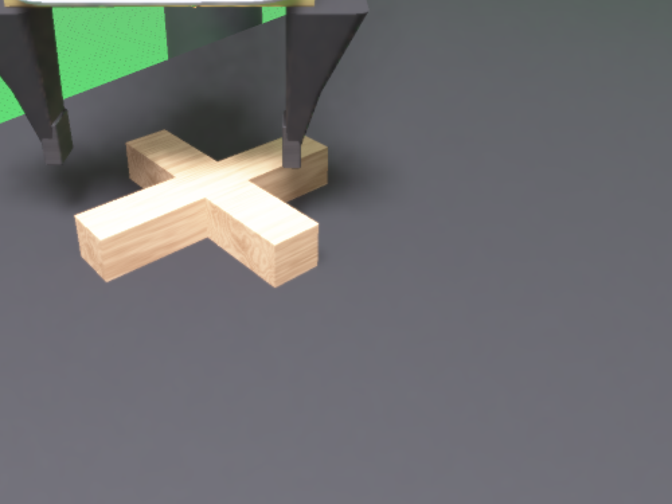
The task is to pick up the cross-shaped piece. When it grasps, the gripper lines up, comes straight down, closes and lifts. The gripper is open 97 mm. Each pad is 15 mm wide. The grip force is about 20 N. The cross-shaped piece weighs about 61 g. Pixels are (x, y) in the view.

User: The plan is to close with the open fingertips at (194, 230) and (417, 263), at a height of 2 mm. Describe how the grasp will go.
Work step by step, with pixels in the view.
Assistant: Way in: a finger hits the cross-shaped piece at (183, 184).
Answer: A finger hits the cross-shaped piece on the way in.
